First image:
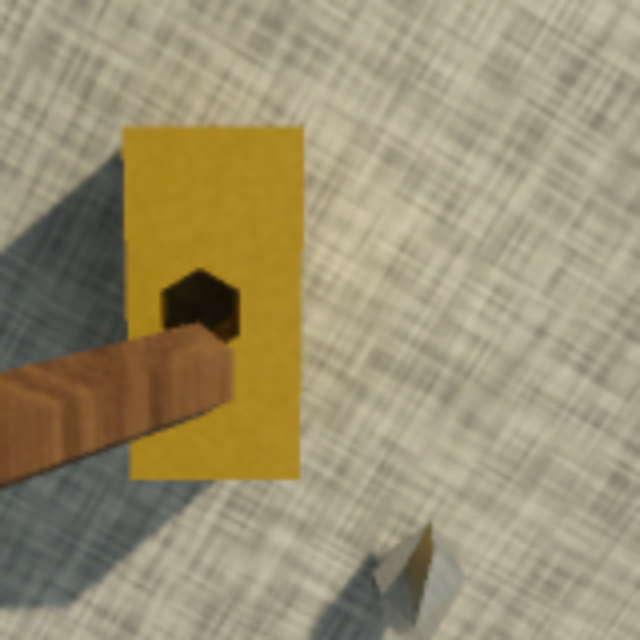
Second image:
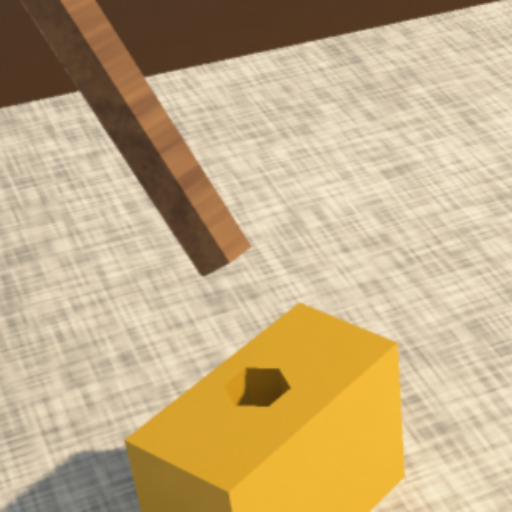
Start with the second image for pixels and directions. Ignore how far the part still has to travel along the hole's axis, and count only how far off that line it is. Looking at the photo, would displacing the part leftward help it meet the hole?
No

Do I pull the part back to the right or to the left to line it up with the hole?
right

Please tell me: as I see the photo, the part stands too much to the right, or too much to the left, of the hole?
Too much to the left

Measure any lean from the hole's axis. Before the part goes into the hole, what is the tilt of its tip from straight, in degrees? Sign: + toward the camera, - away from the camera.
+25°

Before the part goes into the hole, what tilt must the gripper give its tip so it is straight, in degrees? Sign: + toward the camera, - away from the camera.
-25°

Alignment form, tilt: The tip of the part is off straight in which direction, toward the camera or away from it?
The tip is off straight by 25° toward the camera.

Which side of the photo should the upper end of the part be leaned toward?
The right.

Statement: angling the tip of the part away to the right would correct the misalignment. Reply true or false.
false

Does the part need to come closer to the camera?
No.
